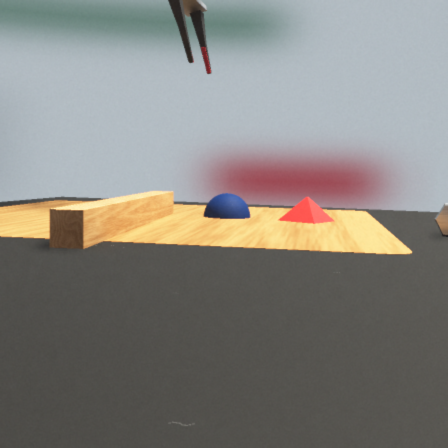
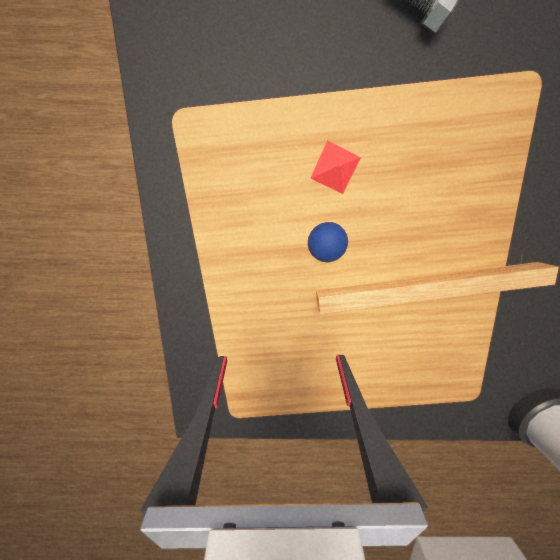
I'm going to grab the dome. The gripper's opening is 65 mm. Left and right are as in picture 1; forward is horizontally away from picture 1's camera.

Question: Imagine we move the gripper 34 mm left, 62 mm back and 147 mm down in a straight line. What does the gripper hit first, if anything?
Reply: The bar
